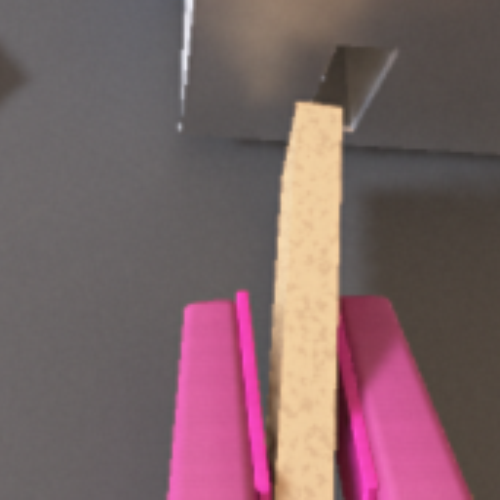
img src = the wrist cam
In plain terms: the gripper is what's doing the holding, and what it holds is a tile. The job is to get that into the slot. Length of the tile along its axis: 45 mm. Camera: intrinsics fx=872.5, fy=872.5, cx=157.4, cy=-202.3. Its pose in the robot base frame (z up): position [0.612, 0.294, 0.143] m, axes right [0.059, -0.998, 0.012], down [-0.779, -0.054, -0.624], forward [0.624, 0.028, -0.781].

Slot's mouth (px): (345, 92)
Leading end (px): (309, 144)
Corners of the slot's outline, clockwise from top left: (338, 46), (395, 50), (350, 130), (303, 127)
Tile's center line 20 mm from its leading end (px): (301, 312)
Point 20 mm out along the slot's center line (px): (358, 258)
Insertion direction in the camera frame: [0.06, -0.78, 0.62]
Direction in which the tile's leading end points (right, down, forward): [0.16, -0.75, 0.64]
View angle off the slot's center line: 70°
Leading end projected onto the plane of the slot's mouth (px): (307, 103)
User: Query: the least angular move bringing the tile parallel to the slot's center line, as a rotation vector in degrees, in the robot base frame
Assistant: [0, -2, 6]
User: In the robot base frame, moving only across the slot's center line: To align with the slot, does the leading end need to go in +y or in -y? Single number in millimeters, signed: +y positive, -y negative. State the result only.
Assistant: -4
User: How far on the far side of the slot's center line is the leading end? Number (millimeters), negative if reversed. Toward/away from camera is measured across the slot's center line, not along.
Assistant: 4
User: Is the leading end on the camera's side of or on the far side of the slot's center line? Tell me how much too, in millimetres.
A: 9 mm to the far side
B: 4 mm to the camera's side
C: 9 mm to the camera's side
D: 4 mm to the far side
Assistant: D
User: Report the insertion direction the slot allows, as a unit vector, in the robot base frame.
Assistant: [1.00, 0.00, 0.00]
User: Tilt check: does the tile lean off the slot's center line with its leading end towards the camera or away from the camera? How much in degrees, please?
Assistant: 3° away
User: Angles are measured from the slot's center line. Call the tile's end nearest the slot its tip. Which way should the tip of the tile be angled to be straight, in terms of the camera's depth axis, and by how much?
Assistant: Toward the camera, 3°
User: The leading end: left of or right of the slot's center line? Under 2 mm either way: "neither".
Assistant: Left
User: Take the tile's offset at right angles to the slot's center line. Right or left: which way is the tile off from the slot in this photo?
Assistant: It's off to the left.
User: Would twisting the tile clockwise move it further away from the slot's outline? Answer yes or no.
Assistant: No
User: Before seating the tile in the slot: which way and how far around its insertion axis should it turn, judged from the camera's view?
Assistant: clockwise 3°
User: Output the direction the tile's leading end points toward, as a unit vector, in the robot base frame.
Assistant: [0.99, -0.10, -0.04]
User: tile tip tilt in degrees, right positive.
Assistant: 5
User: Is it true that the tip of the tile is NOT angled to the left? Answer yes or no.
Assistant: yes
